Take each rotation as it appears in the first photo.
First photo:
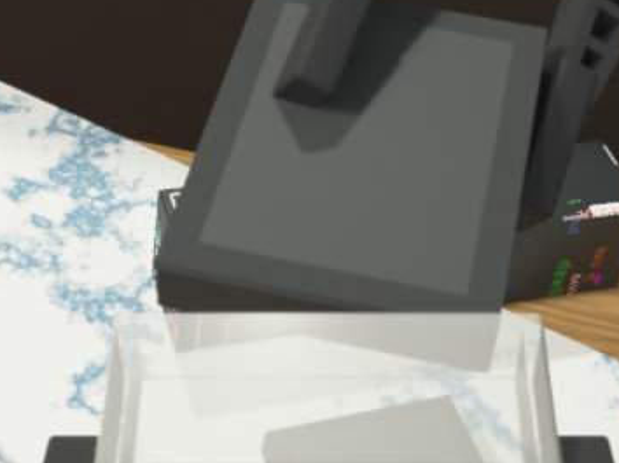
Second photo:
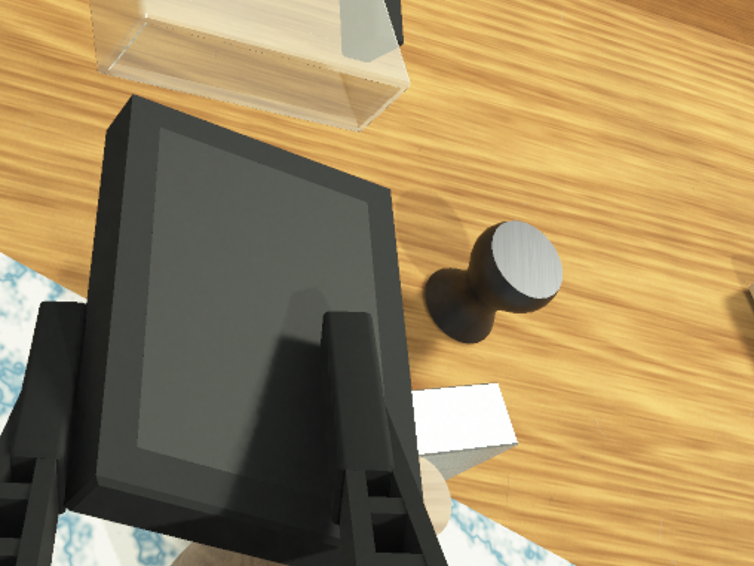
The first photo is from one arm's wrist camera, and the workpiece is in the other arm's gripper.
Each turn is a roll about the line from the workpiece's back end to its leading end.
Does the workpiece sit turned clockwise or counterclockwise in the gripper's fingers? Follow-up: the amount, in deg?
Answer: Counterclockwise, 27°
